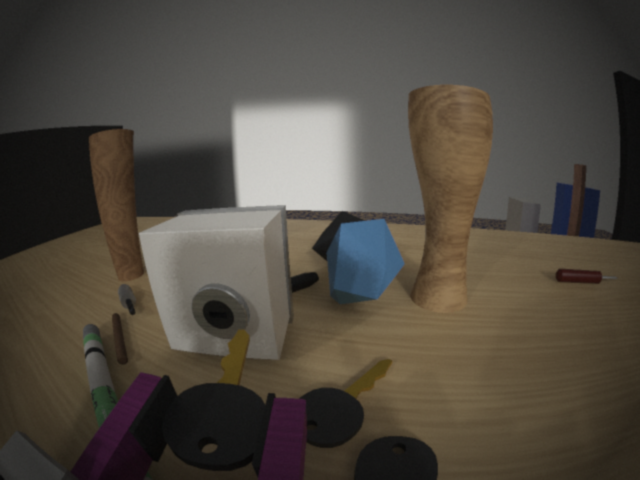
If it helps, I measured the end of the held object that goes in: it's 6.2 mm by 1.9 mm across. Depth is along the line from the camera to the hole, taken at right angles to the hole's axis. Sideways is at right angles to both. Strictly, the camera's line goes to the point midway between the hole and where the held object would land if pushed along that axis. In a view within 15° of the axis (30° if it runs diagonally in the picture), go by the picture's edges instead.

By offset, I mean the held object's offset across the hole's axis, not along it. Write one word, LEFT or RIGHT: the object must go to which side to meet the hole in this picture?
LEFT
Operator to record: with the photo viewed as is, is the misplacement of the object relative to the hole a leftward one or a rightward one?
Rightward
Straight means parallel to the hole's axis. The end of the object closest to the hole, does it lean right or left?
It leans left.
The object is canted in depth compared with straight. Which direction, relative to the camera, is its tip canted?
Away from the camera
